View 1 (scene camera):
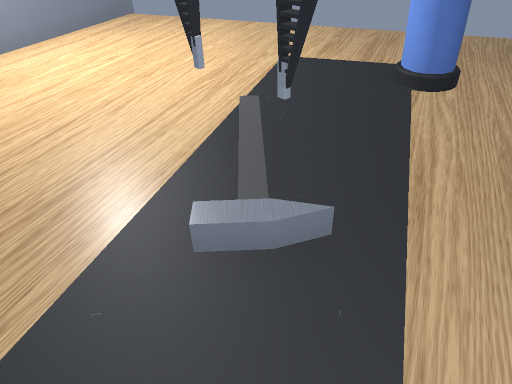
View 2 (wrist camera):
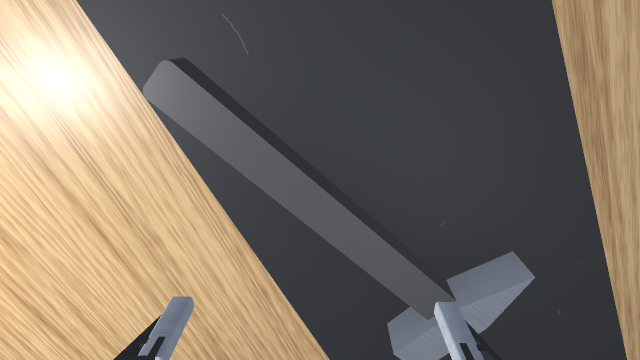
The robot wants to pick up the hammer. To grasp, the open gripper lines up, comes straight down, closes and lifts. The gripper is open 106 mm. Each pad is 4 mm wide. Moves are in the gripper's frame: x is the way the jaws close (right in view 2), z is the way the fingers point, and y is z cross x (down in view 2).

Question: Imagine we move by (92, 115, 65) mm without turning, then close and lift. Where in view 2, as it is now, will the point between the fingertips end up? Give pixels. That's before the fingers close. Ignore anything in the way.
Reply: (437, 359)

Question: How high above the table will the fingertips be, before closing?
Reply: 18 mm

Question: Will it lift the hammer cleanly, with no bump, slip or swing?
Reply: No.

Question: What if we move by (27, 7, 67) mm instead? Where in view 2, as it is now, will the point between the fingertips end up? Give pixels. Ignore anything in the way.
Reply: (359, 234)

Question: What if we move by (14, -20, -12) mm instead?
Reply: (350, 287)

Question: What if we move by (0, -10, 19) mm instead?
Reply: (315, 258)
